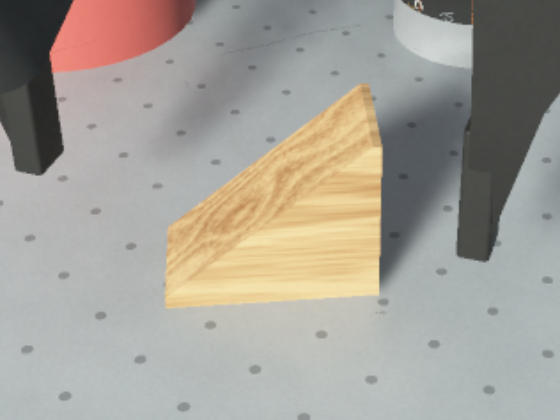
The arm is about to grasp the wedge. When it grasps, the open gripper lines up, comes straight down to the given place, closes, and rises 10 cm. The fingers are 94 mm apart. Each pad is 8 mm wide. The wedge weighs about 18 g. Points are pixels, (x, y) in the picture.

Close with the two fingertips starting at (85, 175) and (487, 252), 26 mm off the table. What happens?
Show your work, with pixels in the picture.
Way in: clear.
The fingers overlap it by 5 mm from their tips.
They meet a corner or a slope.
That's too steep for friction to hold.
Answer: It slips out as the fingers close.
